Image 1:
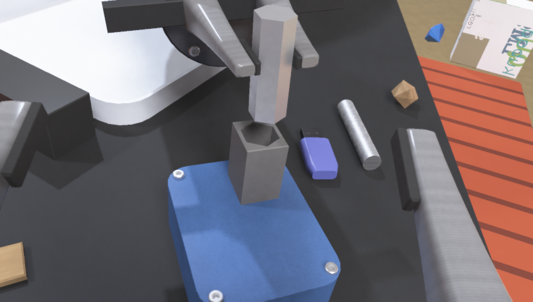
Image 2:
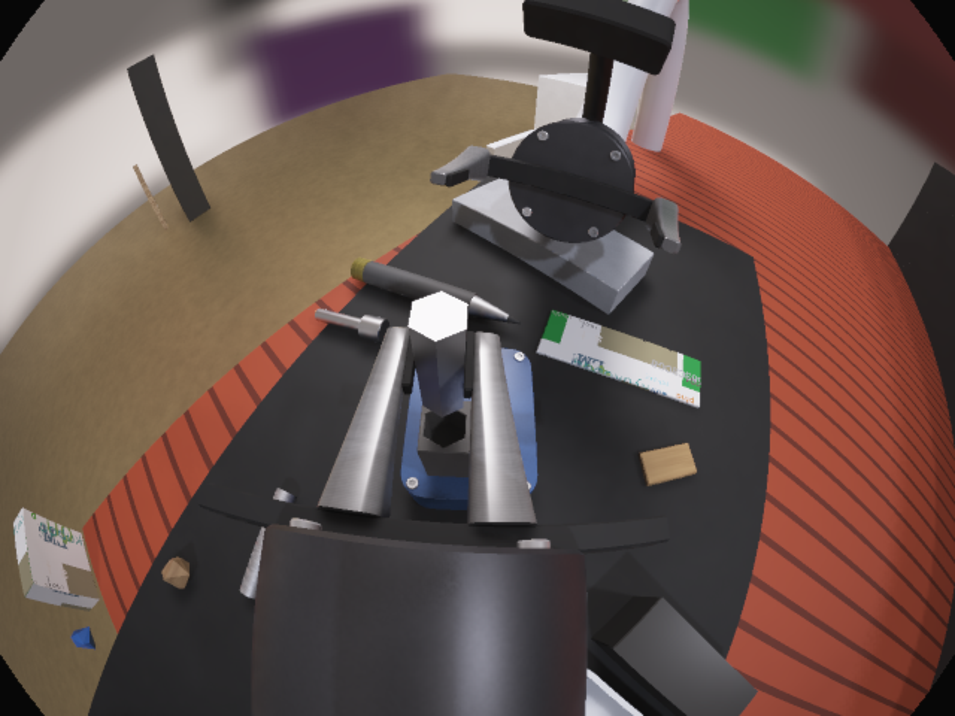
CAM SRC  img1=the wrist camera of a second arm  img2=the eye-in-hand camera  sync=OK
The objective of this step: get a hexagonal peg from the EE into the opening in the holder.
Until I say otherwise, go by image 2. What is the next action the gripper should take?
Swing the hexagonal peg's upper end 2.4° left, pivoting on its tip. Move the hexagonal peg 1.2 mm left and 4.0 mm to the near side. Then guide it straight in.
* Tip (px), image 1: (267, 113)
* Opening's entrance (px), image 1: (260, 133)
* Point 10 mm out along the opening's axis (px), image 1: (263, 112)
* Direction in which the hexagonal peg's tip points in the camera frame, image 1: [-0.07, 0.78, 0.63]
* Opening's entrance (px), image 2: (444, 425)
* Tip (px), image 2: (443, 396)
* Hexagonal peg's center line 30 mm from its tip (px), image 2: (439, 337)
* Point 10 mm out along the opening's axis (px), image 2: (442, 412)
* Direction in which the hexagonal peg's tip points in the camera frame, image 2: [-0.05, 0.55, 0.83]
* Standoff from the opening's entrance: 12.5 mm
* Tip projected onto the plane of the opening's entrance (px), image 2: (446, 414)
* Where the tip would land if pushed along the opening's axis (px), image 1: (263, 140)
